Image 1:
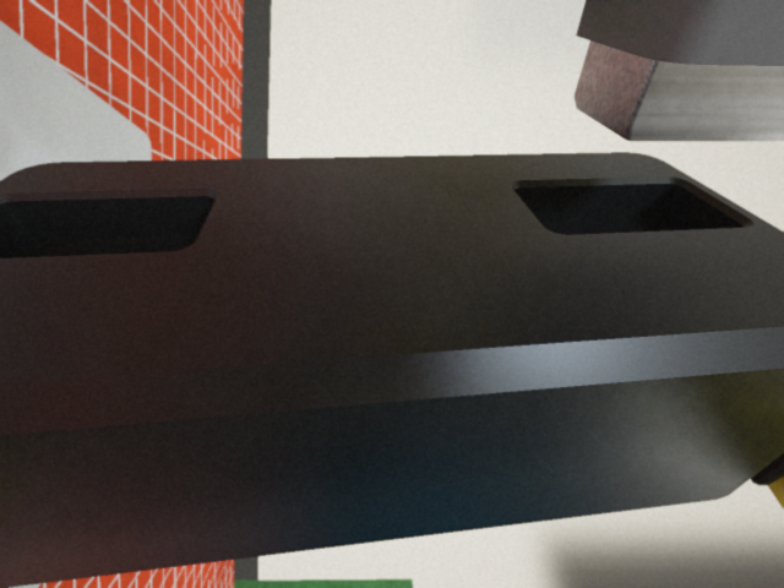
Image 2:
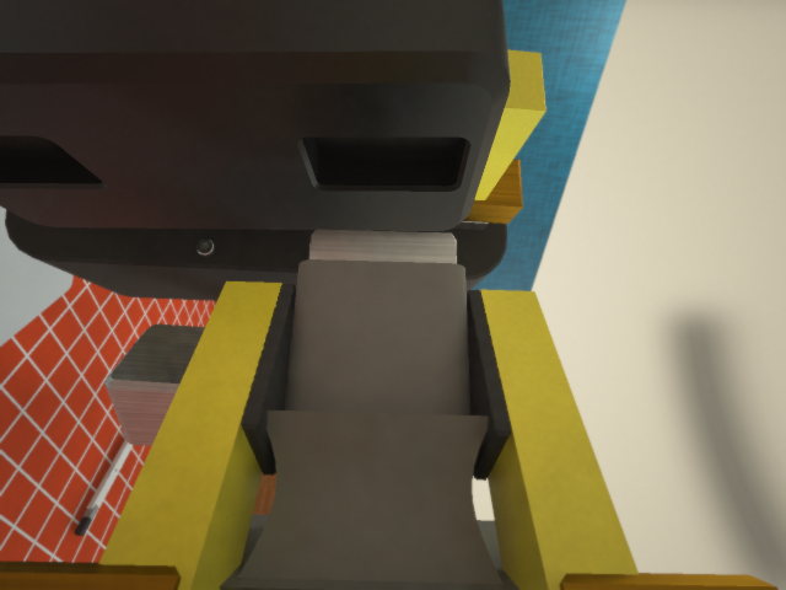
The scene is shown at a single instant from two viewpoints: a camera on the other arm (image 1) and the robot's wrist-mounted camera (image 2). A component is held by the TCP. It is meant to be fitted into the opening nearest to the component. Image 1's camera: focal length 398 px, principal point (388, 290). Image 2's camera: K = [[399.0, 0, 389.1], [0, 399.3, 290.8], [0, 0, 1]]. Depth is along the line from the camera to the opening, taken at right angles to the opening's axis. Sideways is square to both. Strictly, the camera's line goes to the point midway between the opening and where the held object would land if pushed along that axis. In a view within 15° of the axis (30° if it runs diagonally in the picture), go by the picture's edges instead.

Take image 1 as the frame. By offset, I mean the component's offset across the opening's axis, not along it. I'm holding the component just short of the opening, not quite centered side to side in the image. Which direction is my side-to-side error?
Rightward.
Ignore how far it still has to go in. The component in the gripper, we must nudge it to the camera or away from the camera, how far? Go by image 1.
Away from the camera, 4.4 mm.
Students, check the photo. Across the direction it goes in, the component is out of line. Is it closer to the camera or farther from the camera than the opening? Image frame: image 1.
Closer
